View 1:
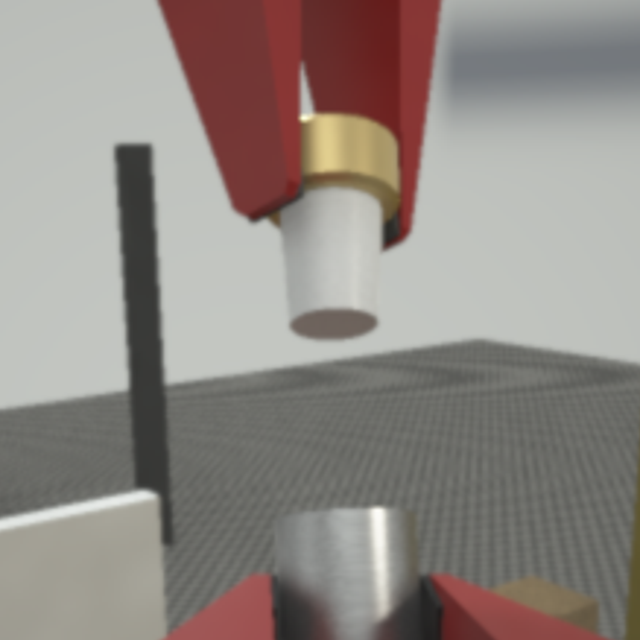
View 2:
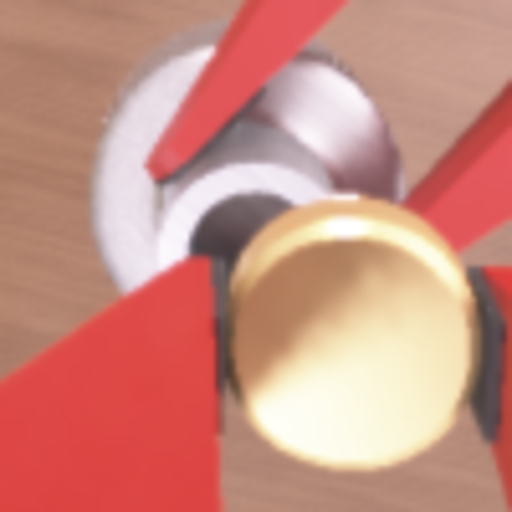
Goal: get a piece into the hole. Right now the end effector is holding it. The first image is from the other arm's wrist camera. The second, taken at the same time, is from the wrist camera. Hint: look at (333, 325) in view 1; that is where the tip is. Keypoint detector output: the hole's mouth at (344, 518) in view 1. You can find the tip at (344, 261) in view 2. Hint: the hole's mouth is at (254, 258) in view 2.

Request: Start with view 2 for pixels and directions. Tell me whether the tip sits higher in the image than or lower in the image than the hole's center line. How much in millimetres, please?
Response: higher, 5.8 mm
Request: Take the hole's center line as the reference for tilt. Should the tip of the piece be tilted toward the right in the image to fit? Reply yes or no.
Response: no
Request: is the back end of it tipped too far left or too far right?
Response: left
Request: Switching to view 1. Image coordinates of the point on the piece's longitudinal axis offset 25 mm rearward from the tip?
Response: (328, 166)
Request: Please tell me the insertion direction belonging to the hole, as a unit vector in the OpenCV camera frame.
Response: [0.04, 0.99, -0.16]
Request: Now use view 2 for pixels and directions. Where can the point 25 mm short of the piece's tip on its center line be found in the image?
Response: (350, 338)
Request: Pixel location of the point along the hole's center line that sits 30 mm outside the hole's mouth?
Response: (264, 331)
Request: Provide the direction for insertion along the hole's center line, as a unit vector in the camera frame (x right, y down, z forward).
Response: [0.02, -0.14, 0.99]
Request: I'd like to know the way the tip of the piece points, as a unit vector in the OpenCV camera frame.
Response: [0.08, -0.16, 0.98]
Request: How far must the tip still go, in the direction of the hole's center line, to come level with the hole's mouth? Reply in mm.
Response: 26.8 mm
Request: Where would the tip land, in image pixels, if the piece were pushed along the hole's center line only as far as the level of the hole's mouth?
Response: (325, 205)
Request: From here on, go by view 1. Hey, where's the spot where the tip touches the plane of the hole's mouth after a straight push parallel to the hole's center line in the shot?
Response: (343, 509)
